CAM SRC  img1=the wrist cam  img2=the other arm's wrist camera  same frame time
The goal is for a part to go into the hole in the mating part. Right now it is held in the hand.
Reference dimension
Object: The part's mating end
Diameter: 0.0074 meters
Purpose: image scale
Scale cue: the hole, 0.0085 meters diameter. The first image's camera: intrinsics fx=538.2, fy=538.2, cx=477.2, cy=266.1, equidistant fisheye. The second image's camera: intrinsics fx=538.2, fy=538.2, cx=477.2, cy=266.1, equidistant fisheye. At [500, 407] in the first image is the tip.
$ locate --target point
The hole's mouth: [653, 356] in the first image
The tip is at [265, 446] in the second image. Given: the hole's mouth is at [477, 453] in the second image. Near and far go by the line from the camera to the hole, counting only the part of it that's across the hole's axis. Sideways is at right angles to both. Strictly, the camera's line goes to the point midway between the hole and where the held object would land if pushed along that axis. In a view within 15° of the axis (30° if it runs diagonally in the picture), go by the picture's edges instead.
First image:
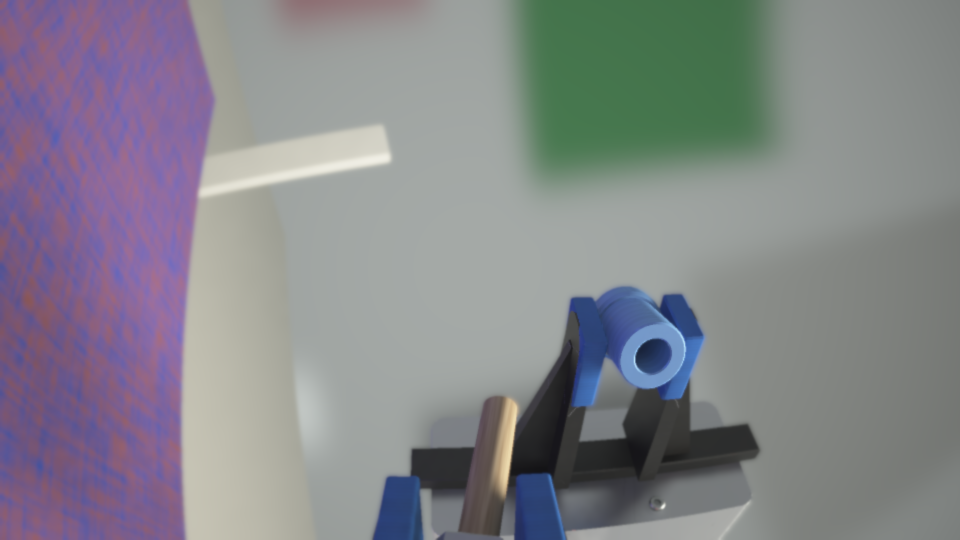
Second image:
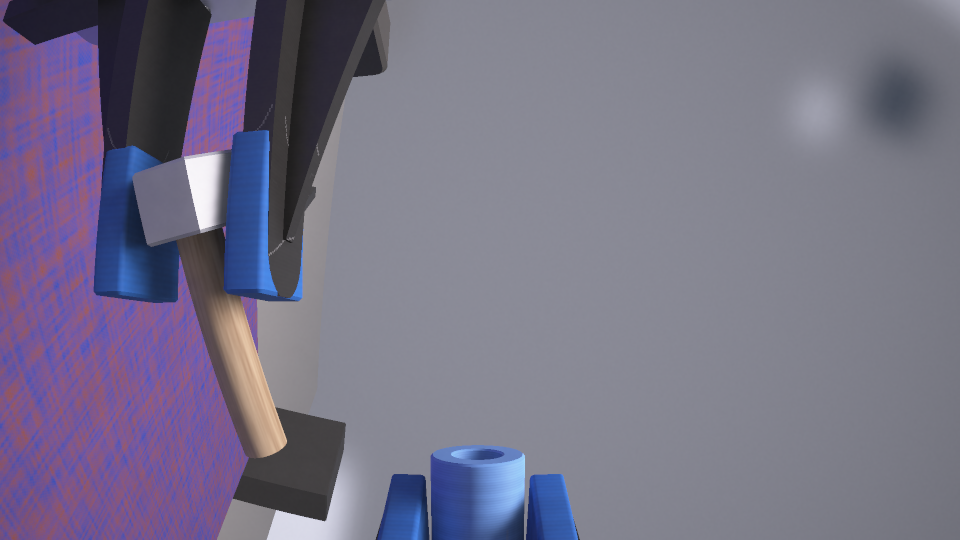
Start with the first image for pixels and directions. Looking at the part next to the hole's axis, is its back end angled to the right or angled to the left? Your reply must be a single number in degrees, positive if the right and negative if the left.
-19
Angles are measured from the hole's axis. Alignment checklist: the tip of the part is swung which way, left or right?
right
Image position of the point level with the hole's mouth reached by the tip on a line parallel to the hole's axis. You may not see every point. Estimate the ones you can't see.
[499, 403]
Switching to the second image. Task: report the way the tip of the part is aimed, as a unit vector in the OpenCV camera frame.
[0.20, 0.96, 0.19]
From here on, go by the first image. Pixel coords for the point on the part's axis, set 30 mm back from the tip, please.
[479, 528]
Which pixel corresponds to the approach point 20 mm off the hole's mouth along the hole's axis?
[689, 398]
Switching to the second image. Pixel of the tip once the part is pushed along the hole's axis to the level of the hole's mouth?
[266, 456]
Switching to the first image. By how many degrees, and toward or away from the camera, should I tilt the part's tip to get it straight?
11 degrees, away from the camera.
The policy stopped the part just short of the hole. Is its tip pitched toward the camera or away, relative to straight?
Its tip is pitched toward the camera.
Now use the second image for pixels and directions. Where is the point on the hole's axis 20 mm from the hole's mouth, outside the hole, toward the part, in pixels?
[477, 337]
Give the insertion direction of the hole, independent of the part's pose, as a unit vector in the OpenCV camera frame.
[0.00, 0.99, -0.13]
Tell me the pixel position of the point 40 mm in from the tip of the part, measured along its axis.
[191, 200]
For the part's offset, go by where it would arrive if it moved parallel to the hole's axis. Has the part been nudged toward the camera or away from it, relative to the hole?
Toward it
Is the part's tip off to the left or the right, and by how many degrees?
The right, 15°
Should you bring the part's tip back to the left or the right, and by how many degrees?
The left, 15°
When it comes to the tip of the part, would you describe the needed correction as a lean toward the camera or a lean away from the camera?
Toward
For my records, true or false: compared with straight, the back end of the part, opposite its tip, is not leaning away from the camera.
True
